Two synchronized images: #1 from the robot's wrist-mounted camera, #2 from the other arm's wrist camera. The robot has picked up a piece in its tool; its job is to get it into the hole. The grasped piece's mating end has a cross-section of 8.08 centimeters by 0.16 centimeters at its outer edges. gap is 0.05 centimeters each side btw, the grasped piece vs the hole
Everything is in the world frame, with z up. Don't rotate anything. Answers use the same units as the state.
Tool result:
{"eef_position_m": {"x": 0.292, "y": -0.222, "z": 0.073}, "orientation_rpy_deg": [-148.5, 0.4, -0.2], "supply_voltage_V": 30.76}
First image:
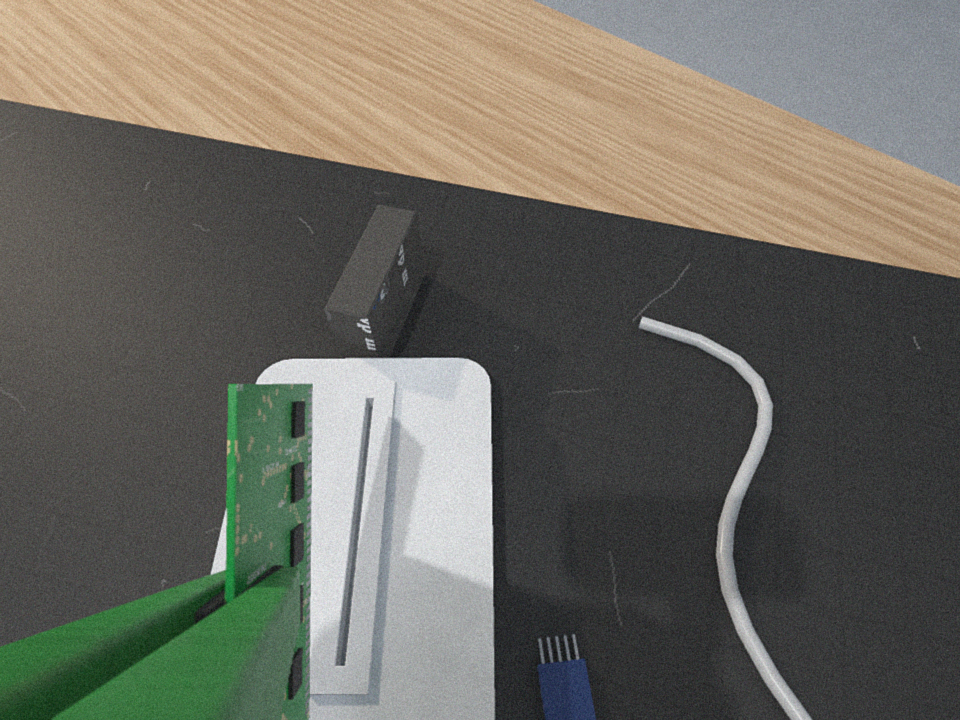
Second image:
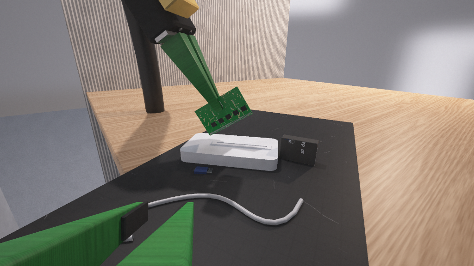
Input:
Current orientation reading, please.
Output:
[-148.5, 0.4, -0.2]
